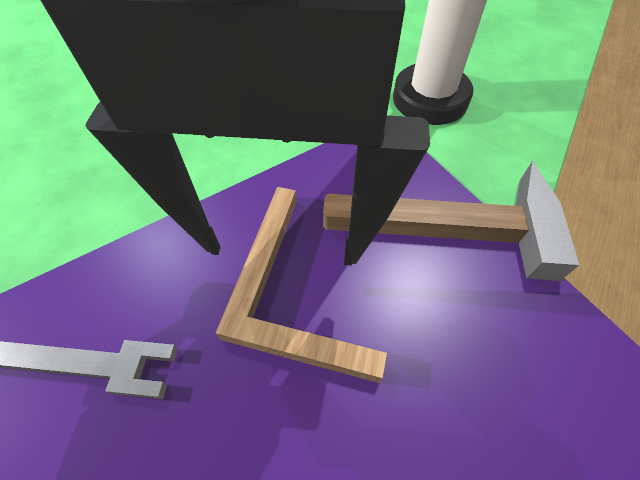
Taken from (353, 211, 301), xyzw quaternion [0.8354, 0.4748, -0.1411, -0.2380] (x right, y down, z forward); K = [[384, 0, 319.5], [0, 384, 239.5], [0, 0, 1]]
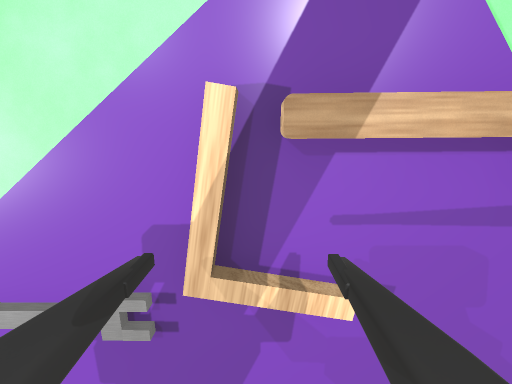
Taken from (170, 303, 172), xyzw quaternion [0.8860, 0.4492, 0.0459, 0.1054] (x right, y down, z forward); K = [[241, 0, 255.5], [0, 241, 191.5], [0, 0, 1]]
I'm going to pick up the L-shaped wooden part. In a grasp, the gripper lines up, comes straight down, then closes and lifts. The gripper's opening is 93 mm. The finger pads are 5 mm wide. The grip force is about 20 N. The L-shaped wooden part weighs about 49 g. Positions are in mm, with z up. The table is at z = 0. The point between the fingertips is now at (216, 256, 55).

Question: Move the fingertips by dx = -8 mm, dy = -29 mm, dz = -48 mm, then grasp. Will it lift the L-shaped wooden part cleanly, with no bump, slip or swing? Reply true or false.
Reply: true

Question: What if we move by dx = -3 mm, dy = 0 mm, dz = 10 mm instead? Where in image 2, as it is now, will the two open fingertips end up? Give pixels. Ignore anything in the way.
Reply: (142, 264) and (329, 265)

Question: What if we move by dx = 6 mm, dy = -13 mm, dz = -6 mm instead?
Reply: (149, 273) and (310, 274)

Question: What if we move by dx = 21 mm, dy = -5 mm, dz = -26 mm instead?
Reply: (186, 266) and (327, 267)

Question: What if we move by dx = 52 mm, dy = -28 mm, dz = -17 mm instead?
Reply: (186, 326) and (327, 327)
